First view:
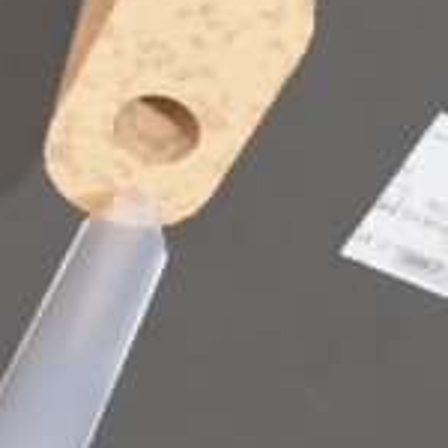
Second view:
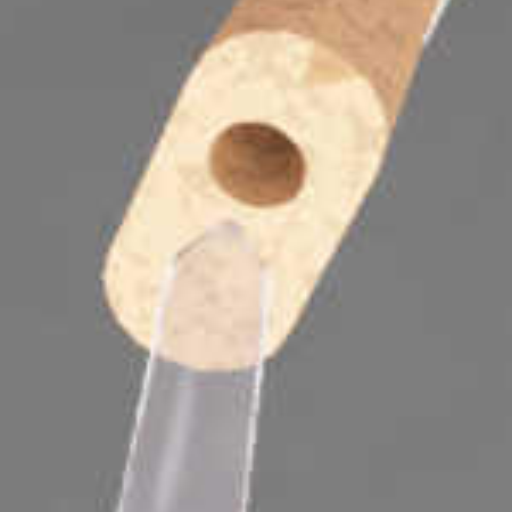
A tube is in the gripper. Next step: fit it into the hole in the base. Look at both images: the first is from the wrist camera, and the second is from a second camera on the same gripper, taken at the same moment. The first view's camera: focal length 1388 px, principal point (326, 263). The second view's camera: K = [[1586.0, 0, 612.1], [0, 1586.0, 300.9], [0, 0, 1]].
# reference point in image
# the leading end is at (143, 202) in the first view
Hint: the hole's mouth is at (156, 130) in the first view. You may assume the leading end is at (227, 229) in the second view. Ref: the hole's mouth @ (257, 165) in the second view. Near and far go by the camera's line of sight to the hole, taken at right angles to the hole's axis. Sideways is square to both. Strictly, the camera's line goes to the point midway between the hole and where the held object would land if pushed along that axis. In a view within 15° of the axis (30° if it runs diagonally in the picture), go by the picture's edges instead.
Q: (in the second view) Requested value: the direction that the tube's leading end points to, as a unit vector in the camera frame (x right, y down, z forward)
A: [-0.10, -0.60, 0.79]
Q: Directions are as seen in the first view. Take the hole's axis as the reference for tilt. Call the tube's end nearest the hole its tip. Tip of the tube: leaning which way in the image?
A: Right
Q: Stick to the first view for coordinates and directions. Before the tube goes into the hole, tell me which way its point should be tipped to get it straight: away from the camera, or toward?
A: Toward
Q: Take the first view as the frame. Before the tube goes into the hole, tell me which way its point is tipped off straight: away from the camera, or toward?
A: Away
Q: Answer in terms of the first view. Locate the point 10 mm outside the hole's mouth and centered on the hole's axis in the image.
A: (149, 172)
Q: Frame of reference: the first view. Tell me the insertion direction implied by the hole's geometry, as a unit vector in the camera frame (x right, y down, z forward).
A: [0.01, -0.67, 0.74]
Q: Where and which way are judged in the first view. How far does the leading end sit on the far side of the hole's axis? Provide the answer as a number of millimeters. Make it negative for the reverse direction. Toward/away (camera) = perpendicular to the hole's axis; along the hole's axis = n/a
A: 0.0
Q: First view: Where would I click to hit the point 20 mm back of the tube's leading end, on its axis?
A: (102, 290)
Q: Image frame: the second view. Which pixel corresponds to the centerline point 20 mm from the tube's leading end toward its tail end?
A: (211, 330)
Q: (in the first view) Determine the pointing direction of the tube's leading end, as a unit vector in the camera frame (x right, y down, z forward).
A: [0.16, -0.60, 0.79]
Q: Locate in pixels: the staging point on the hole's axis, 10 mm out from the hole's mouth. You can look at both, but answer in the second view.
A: (238, 202)
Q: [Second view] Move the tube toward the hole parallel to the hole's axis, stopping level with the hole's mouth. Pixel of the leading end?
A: (259, 165)
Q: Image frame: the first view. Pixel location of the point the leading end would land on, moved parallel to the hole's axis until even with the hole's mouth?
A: (155, 130)
